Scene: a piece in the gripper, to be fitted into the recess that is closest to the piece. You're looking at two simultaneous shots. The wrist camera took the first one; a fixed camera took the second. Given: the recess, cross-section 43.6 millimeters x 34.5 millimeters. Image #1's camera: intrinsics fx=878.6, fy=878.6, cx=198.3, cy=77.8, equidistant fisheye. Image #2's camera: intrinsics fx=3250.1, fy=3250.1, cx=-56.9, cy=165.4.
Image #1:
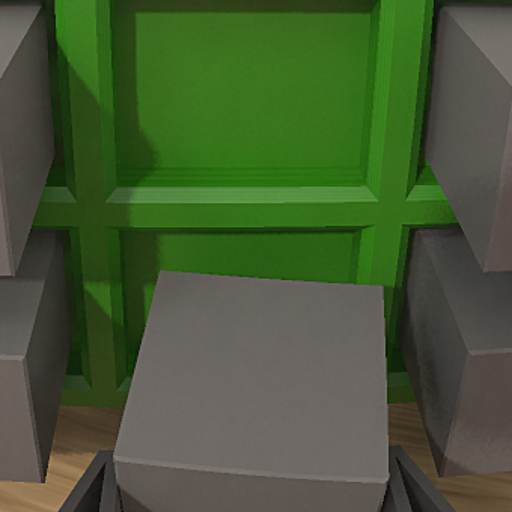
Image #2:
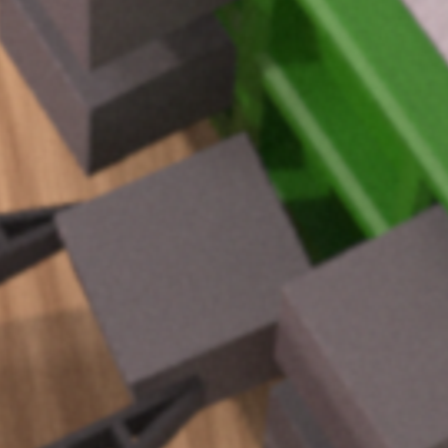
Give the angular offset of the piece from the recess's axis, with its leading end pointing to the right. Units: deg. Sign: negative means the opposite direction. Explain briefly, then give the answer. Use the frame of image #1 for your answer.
Leading end at x=267, y=335
30 mm back along its center line: x=253, y=471
If it were straight, that would be at x=280, y=454
The difference has a component of 28.5 px to the left
At about 6.55 px/mm, that's 28.5 / 6.55 = 4.4 mm
Its tail end leans asin(4.4 / 30) = 8° that way, so its leading end points to the right
Answer: +8
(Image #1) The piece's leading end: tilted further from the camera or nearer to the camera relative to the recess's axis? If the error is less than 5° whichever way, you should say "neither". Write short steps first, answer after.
If it were straight, the piece would be seen about 38° from end-on
It's seen about 46° from end-on
Its tail end leans 46 - 38 = 8° further from the camera, so its leading end points nearer to the camera
Answer: Nearer
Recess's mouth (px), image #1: x=239, y=314
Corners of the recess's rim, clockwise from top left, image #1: x=117, y=236, x=363, y=235, x=347, y=381, x=126, y=383
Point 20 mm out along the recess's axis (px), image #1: x=244, y=385
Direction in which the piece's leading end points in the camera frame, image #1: [0.13, -0.49, 0.86]
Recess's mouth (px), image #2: x=310, y=208
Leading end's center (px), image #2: x=292, y=242
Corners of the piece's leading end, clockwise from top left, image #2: x=248, y=134, x=327, y=296, x=335, y=349, x=259, y=192
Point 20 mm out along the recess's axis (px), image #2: x=221, y=254
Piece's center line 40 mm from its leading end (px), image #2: x=102, y=325
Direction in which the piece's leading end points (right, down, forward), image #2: [0.92, -0.40, 0.01]
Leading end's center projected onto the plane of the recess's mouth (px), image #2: x=323, y=226
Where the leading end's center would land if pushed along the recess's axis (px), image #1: x=265, y=312
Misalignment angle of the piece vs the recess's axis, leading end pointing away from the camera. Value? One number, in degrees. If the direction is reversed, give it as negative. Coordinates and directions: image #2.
-10
